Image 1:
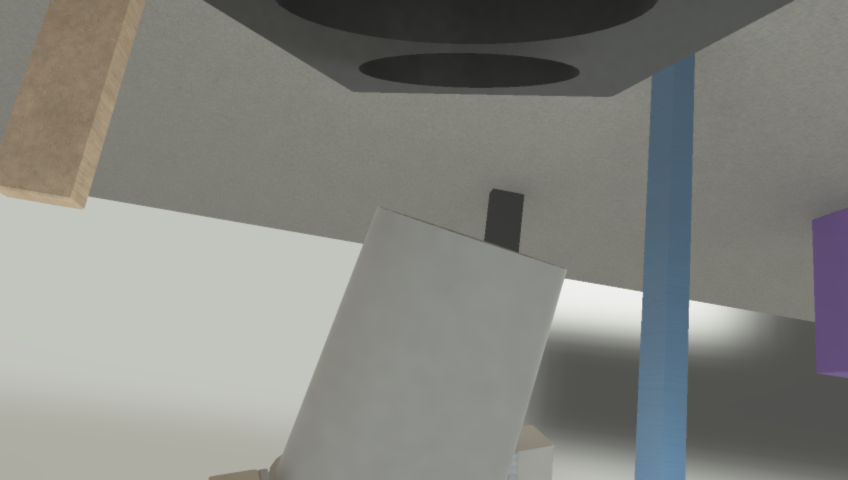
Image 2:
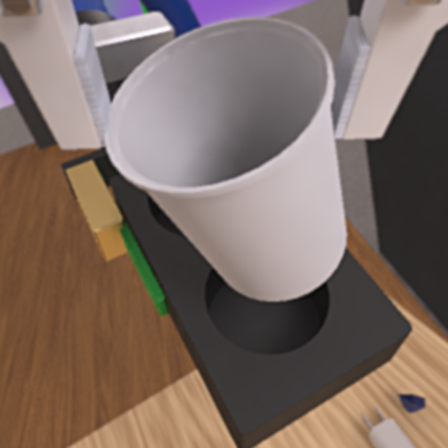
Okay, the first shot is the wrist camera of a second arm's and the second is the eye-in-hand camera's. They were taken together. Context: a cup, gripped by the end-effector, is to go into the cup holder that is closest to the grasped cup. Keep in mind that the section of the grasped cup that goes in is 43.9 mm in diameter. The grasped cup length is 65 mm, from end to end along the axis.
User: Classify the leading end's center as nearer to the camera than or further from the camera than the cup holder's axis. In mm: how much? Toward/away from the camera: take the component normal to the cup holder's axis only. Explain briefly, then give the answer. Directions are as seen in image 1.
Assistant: Image 1: leading end at (471, 237), cup holder at (467, 73)
Image 2: leading end at (277, 236), cup holder at (266, 292)
Let g be the gap along the axis, d the offset away from image 1's camera, and s the offset to the right in image 1
s ≈ 2.1 mm
In image 1 it looks 35.3 mm out along the axis: 0.99 g + 0.15 d = 35.3
In image 2 it looks 18.0 mm out along the axis: 0.46 g - 0.7 d + 0.54 s = 18.0
Solving: g = 35.7 mm, d = -0.6 mm
Answer: 0.6 mm nearer
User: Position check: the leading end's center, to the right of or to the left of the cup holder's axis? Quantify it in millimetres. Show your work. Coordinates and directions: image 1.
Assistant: Leading end at (471, 237), cup holder at (467, 73)
Gap along the axis ≈ 35.8 mm
Pushed straight in, it lands at (477, 73)
Its miss has a component of 9.9 px to the right
Scale that way ≈ 4.62 px/mm
Offset = 9.9 / 4.62 = 2.1 mm
Answer: 2.1 mm right
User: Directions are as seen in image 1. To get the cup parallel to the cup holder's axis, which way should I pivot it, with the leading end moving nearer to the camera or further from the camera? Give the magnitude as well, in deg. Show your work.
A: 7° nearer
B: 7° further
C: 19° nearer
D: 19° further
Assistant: If it were straight, the cup would be seen about 97° from end-on
It's seen about 90° from end-on
Its tail end leans 97 - 90 = 7° nearer to the camera, so its leading end points further from the camera
Answer: A
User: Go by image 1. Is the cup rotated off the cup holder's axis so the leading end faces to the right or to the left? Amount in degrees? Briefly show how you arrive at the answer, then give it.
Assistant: Leading end at (471, 237)
50 mm back along its center line: (401, 446)
If it were straight, that would be at (463, 450)
The difference has a component of 61.3 px to the left
At about 4.35 px/mm, that's 61.3 / 4.35 = 14.1 mm
Its tail end leans asin(14.1 / 50) = 16° that way, so its leading end points to the right
Answer: 16° right
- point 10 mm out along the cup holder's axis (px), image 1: (466, 120)
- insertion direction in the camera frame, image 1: [0.03, -0.99, -0.12]
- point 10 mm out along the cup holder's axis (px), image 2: (268, 279)
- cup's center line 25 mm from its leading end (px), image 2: (257, 194)
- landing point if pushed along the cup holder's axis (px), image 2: (270, 288)
